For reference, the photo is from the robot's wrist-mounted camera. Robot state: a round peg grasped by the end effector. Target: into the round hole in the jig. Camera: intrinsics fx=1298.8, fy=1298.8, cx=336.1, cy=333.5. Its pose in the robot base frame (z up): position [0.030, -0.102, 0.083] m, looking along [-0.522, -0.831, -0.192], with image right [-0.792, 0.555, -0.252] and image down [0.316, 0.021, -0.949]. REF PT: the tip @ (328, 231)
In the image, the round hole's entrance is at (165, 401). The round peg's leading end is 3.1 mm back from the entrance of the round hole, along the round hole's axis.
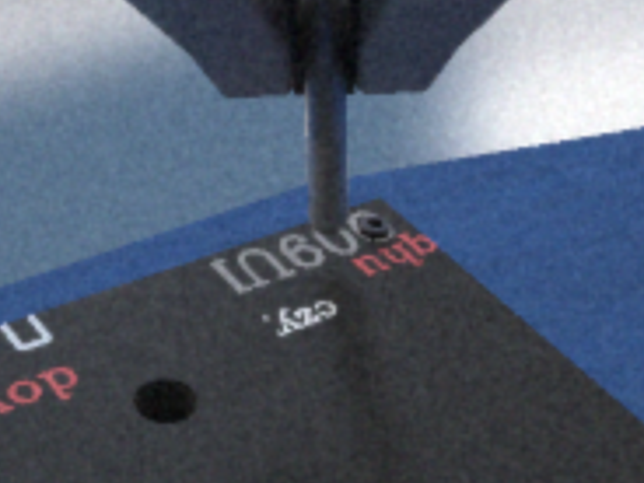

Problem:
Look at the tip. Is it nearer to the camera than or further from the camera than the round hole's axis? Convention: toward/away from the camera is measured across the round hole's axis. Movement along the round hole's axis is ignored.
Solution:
Further
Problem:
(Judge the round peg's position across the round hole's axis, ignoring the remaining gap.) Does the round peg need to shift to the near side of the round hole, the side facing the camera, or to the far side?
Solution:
near
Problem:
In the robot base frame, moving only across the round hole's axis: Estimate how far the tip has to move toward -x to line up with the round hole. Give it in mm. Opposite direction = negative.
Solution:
-32
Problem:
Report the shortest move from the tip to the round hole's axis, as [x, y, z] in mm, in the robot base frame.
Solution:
[31.7, 10.7, -8.0]
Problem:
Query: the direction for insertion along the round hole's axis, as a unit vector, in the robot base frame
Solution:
[0.00, -0.60, -0.80]
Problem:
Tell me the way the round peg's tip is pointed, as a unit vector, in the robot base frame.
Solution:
[-0.09, -0.49, -0.87]
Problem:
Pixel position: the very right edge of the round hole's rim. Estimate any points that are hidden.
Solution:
(197, 404)
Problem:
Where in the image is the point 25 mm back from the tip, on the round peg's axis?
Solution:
(323, 48)
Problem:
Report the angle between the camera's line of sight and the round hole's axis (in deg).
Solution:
46 deg
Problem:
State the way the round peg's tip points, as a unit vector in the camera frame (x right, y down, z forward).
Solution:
[0.02, 0.79, 0.62]
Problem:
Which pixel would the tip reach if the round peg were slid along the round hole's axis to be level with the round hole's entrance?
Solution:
(325, 251)
